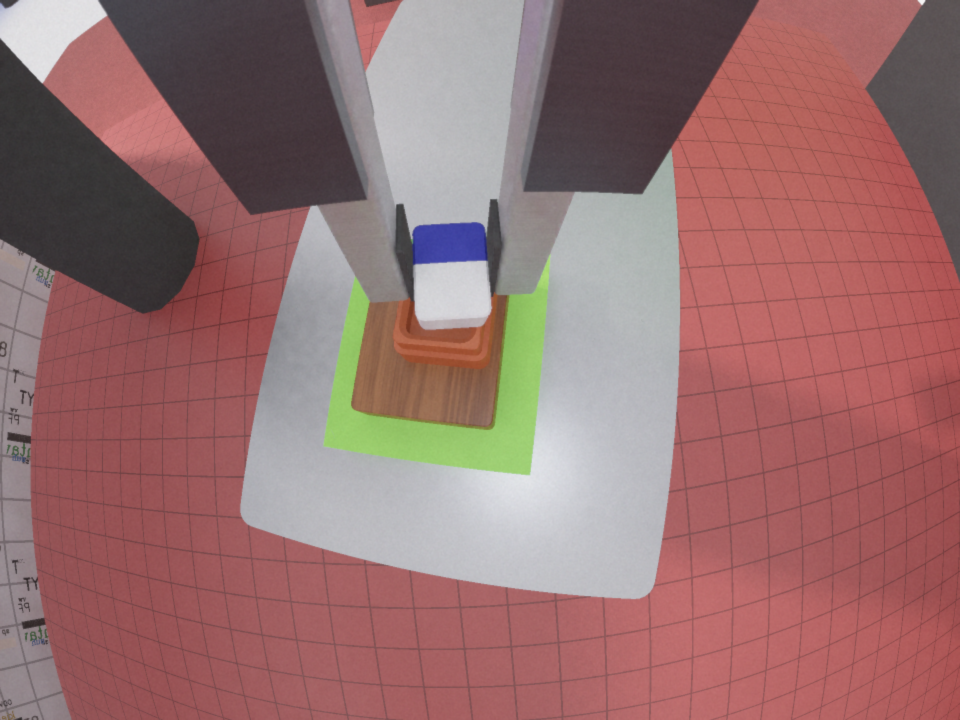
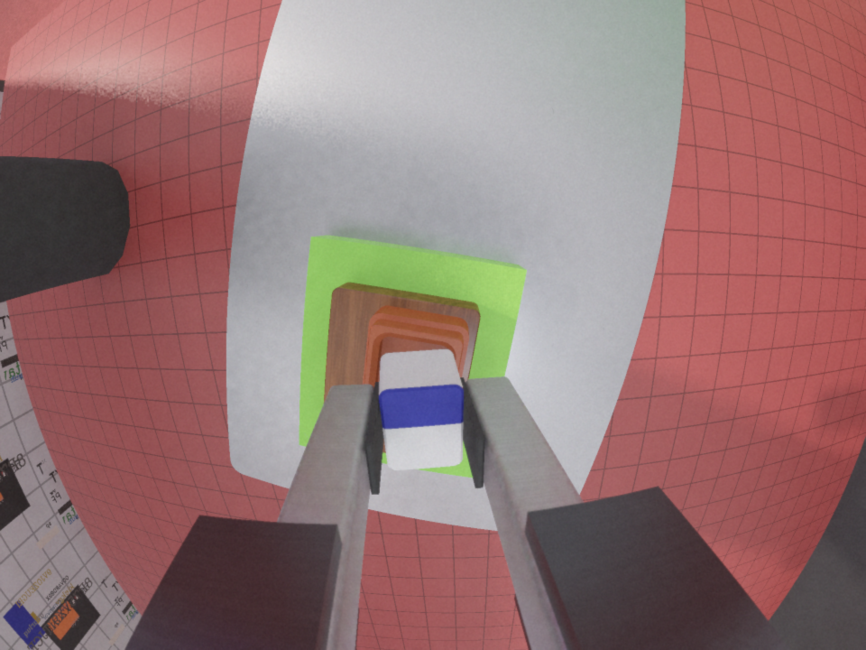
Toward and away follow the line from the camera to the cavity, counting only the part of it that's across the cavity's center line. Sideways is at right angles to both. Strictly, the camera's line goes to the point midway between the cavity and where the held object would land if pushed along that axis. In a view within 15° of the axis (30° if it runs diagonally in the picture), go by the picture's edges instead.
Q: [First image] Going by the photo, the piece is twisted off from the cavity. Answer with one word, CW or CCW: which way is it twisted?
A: CCW

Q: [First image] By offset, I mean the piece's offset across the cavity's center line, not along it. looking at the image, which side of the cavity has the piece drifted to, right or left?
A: right

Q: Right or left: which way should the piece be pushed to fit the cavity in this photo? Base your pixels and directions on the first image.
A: It should be pushed to the left.

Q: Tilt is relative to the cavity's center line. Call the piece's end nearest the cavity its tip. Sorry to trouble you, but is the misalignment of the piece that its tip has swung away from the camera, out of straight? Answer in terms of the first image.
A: Yes

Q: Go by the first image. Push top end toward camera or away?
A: away

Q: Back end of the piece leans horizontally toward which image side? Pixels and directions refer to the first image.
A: Right

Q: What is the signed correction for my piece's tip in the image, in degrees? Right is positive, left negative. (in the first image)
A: 5°

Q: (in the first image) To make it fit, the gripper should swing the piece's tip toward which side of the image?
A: Right
